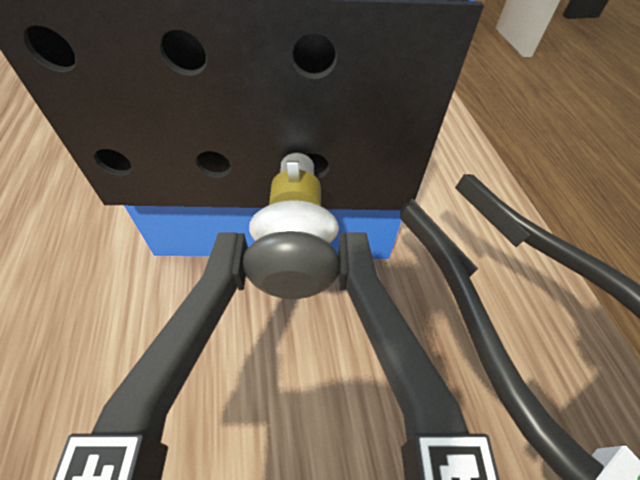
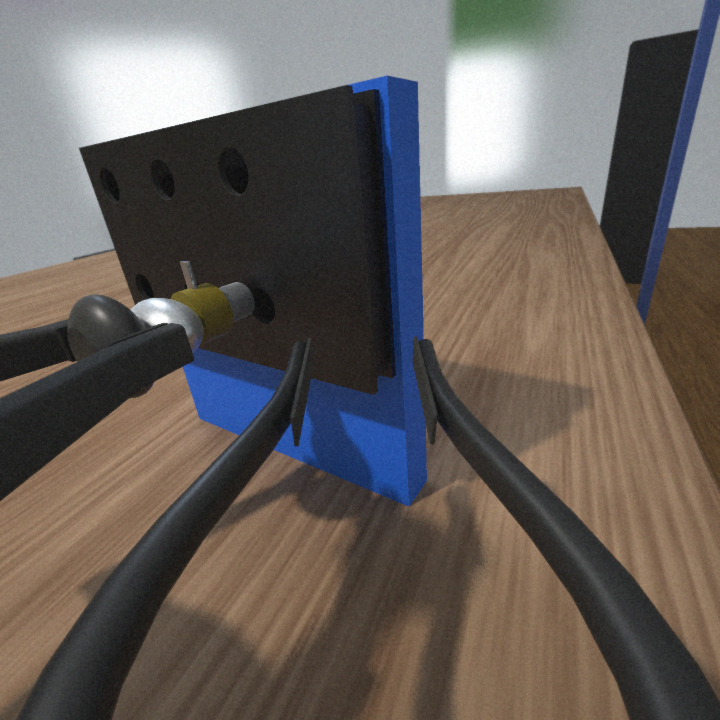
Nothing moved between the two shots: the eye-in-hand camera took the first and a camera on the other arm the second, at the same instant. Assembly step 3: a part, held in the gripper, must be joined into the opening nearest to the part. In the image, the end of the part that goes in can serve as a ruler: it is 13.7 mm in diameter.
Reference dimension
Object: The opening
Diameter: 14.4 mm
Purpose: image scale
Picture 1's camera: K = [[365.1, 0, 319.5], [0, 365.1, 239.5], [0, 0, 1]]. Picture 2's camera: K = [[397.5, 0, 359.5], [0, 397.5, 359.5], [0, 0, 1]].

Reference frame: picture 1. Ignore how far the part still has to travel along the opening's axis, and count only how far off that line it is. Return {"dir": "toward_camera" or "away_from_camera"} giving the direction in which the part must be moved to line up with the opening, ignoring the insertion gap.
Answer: {"dir": "away_from_camera"}

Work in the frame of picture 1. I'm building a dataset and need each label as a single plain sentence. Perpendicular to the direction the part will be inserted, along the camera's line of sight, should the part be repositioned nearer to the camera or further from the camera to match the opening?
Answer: It should be repositioned further from the camera.

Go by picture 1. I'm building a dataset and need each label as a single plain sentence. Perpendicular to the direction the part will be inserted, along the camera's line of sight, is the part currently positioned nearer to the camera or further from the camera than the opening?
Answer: It is positioned nearer to the camera.

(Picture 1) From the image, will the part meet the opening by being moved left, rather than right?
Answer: No

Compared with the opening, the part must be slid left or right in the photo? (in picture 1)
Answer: Right

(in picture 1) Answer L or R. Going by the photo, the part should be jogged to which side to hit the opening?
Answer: R
